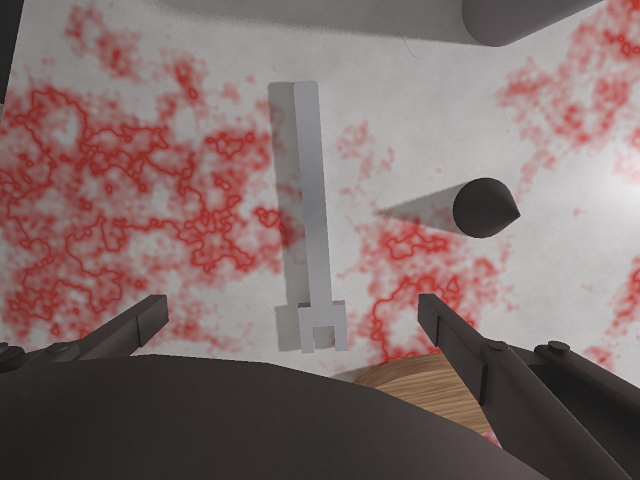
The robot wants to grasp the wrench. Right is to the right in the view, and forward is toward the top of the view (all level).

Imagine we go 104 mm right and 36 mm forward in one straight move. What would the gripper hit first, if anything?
Nothing
